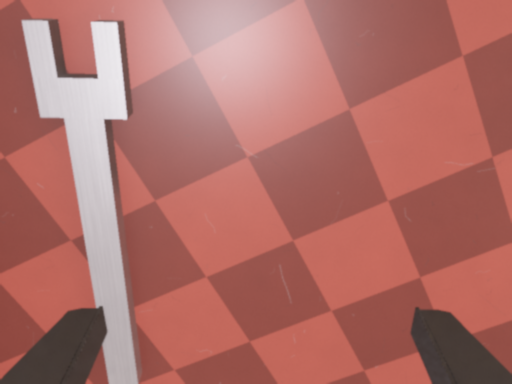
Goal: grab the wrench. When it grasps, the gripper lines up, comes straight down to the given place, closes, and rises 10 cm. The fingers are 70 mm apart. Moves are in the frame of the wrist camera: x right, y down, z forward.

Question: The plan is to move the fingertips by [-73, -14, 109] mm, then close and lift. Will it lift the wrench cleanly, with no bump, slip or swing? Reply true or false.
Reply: true

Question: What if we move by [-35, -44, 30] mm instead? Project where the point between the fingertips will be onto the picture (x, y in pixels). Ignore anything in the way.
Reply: [140, 140]

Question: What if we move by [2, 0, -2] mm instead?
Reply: [266, 322]
